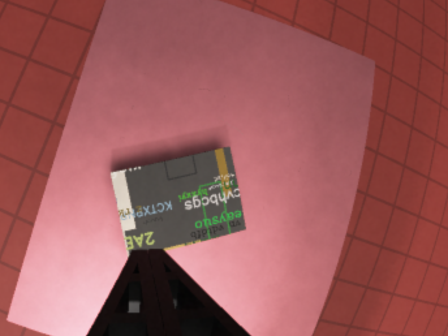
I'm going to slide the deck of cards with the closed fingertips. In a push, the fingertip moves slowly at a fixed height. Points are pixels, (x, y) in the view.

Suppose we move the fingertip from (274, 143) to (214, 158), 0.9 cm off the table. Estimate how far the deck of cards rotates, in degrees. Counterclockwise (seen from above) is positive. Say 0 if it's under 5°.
8
